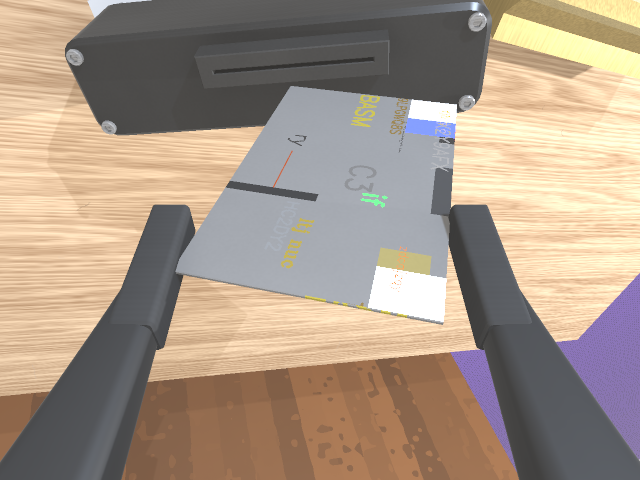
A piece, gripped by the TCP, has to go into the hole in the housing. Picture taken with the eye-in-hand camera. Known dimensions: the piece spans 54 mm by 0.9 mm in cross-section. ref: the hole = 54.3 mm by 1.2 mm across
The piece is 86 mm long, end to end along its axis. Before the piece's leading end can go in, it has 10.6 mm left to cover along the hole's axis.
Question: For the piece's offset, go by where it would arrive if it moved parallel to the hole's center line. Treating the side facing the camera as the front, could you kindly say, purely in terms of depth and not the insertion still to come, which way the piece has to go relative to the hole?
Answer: Toward the front
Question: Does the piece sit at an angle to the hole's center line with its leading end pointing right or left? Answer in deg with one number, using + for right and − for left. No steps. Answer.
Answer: 11
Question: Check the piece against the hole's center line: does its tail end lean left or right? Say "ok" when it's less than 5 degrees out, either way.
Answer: left
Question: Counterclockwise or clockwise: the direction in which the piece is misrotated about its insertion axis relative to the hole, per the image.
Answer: clockwise
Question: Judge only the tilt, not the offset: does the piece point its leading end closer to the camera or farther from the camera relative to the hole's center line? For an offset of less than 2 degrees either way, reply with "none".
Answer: none
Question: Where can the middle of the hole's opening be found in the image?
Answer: (291, 66)
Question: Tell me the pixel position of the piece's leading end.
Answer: (371, 96)
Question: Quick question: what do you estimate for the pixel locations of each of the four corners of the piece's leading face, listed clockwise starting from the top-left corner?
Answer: (295, 86), (452, 103), (451, 106), (295, 88)
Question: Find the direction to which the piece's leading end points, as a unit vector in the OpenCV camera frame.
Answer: [0.24, -0.67, 0.70]
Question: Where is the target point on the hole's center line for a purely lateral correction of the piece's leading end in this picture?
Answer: (288, 80)
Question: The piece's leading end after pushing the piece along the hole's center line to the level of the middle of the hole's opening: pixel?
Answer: (370, 80)
